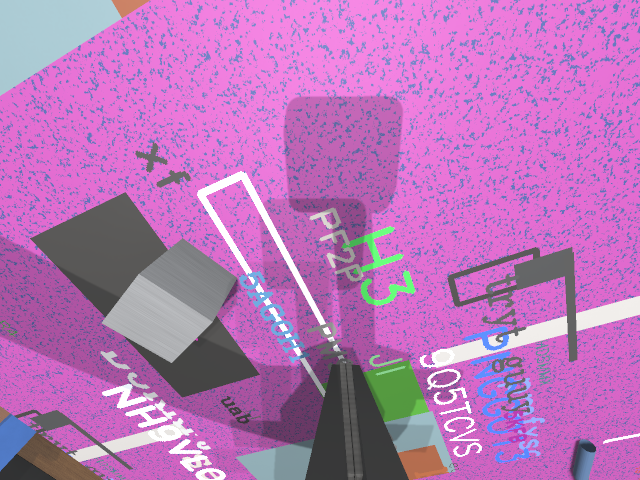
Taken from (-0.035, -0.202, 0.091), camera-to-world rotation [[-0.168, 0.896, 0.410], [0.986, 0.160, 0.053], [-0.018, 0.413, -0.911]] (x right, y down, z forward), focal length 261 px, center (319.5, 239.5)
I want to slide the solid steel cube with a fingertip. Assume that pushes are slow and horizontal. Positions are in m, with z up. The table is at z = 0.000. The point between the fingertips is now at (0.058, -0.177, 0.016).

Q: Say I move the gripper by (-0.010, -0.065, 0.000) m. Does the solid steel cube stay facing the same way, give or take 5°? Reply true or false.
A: false

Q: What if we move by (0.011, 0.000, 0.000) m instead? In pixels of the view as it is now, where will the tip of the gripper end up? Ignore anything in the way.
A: (339, 393)

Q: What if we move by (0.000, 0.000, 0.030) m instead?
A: (350, 460)
